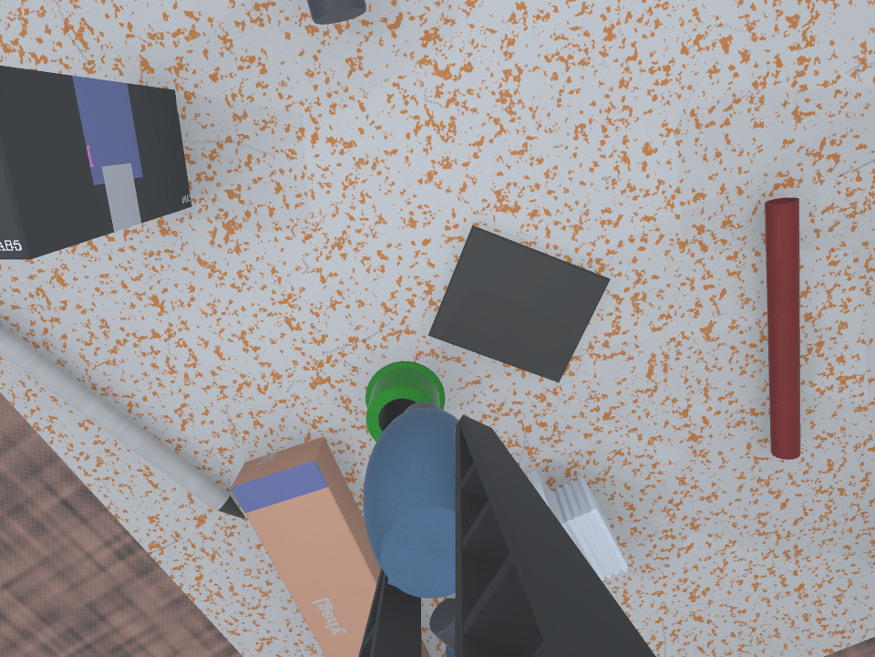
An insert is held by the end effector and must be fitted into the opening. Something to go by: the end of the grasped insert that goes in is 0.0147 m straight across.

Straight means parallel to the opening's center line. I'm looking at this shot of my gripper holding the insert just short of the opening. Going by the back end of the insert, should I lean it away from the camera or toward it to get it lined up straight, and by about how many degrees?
Away from the camera, 6°

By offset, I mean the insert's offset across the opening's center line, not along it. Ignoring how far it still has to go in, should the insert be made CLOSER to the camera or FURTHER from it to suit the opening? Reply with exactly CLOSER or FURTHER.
FURTHER

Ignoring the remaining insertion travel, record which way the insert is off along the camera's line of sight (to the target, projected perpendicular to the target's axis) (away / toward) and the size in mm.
Toward, 2.4 mm

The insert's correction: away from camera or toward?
Away from the camera.

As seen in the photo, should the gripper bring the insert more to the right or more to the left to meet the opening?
It should bring it more to the left.

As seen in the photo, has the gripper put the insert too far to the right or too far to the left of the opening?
It has put it too far to the right.

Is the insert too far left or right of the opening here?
right

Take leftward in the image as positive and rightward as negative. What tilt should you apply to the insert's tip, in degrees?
-2°

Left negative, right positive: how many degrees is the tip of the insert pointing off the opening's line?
-2°

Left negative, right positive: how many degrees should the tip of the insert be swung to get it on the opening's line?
2°
